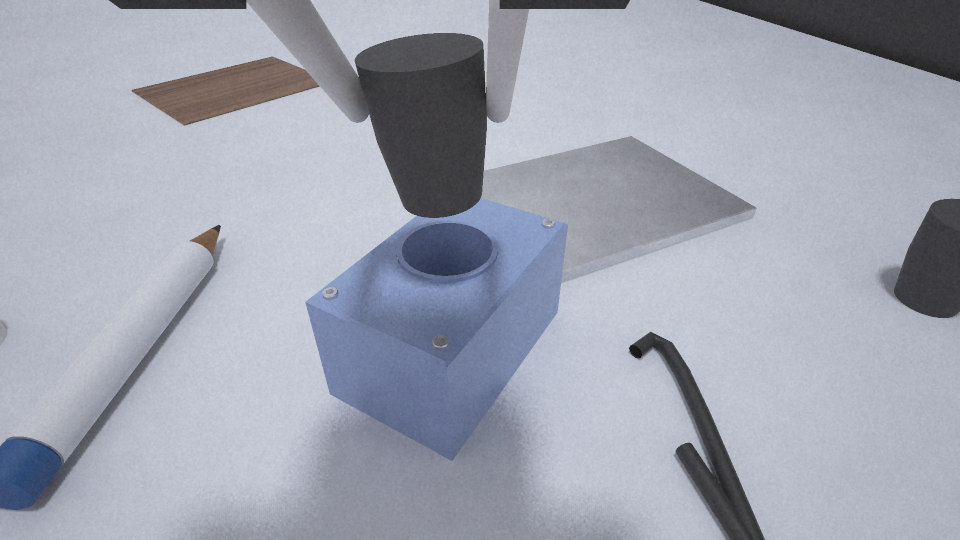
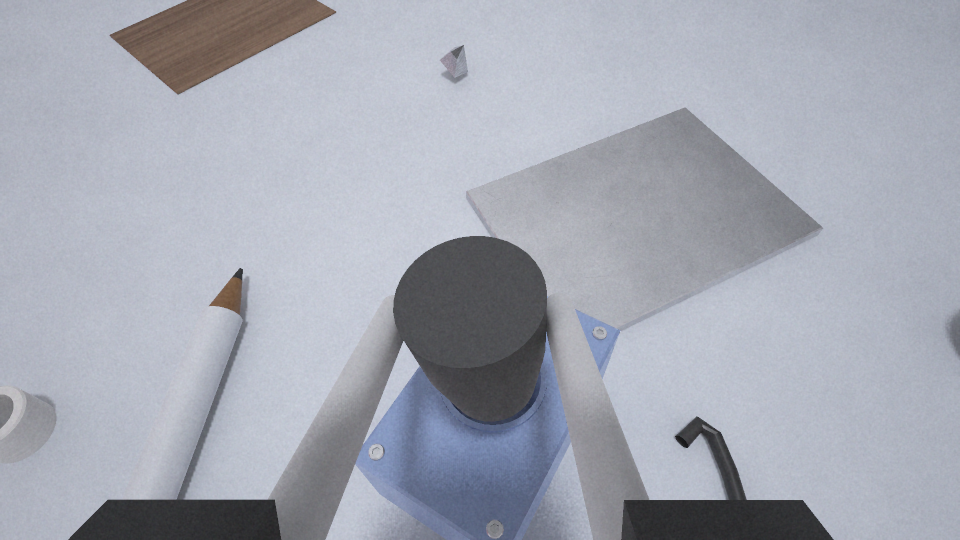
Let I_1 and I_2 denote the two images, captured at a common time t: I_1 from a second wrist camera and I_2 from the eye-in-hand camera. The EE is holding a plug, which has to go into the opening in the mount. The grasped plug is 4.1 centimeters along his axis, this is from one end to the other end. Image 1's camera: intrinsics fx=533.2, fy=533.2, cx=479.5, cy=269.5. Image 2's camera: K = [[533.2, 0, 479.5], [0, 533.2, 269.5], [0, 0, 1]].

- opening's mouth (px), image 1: [447, 247]
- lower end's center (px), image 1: [442, 196]
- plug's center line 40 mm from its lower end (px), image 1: [419, 53]
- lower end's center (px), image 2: [491, 378]
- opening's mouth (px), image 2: [492, 377]
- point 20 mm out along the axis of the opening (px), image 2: [491, 349]
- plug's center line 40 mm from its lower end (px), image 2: [469, 298]
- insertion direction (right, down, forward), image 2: [0.04, 0.57, 0.82]
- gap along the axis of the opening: 27 mm
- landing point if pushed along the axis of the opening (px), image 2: [493, 414]
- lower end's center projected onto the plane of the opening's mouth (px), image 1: [445, 269]
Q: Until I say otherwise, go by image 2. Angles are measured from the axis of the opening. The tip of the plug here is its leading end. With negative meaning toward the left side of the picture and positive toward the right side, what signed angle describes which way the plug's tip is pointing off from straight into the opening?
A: +5°
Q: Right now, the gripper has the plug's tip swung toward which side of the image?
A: Right
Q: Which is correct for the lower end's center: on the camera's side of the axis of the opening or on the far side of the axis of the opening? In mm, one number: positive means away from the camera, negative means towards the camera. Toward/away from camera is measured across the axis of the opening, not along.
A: -12
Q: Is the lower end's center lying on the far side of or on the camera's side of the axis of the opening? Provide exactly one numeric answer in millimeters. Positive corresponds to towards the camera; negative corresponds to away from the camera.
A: 12
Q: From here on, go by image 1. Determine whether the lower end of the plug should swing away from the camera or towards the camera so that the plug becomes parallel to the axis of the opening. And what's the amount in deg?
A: away, 1°
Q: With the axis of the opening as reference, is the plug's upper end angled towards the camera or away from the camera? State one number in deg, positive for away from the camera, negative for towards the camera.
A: 1
